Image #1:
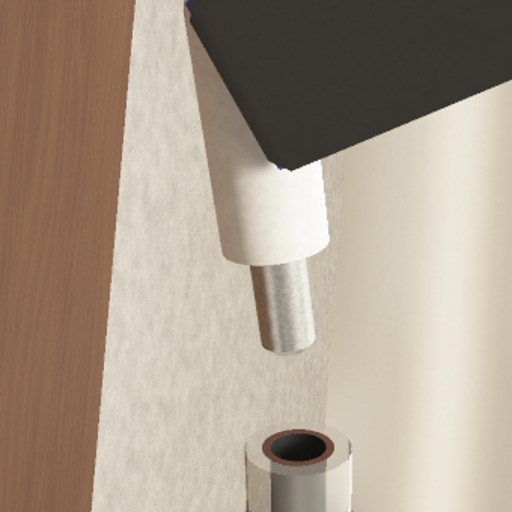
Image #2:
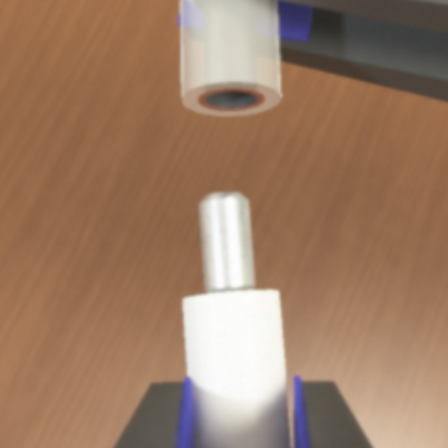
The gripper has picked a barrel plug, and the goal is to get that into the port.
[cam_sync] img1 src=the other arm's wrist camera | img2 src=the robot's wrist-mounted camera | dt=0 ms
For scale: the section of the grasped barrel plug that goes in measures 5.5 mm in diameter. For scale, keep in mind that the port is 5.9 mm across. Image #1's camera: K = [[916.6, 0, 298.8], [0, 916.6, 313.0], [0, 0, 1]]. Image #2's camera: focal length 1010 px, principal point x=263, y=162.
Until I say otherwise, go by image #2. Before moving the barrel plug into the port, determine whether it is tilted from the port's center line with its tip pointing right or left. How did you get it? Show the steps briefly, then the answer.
Tip at x=223, y=195
20 mm back along its center line: x=237, y=380
If it were straight, that would be at x=227, y=380
The difference has a component of 9.5 px right
At about 9.49 px/mm, that's 9.5 / 9.49 = 1.0 mm
Its tail end leans asin(1.0 / 20) = 3° that way, so its tip points left
Answer: left
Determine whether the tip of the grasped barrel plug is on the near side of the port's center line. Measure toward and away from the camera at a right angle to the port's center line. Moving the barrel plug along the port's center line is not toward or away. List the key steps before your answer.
Image #2: tip at x=223, y=195, port at x=231, y=99
Image #1: tip at x=289, y=347, port at x=298, y=447
Let g be the gap along the axis, d the offset away from image #2's camera, and s the offset to the right in image #2
s ≈ -1.2 mm
In image #2 it looks 10.5 mm out along the axis: 0.94 g + 0.35 d = 10.5
In image #1 it looks -0.8 mm across the axis (right is positive): -1.0 d - 0.05 s = -0.8
Solving: g = 10.8 mm, d = 0.9 mm
Answer: no
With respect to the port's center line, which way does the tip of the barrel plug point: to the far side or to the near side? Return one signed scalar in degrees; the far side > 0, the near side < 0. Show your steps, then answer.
Tip at x=223, y=195
20 mm back along its center line: x=237, y=380
If it were straight, that would be at x=227, y=380
The difference has a component of 1.7 px to the far side
At about 0.77 px/mm, that's 1.7 / 0.77 = 2.2 mm
Its tail end leans asin(2.2 / 20) = 6° that way, so its tip points to the near side
Answer: -6
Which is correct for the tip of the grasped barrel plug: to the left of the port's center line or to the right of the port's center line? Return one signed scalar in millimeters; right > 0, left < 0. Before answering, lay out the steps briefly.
Tip at x=223, y=195, port at x=231, y=99
Gap along the axis ≈ 10.8 mm
Pushed straight in, it lands at x=220, y=102
Its miss has a component of 10.4 px left
Scale that way ≈ 8.88 px/mm
Offset = 10.4 / 8.88 = 1.2 mm
Answer: -1.2
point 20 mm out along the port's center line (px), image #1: x=296, y=264
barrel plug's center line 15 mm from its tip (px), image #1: x=270, y=205
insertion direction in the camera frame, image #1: [0.01, 0.93, 0.37]
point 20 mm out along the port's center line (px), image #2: x=236, y=275
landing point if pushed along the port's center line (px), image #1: x=290, y=441
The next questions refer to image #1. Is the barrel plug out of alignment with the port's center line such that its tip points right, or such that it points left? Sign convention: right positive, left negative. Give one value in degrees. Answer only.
6
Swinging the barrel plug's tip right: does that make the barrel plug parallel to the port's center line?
no
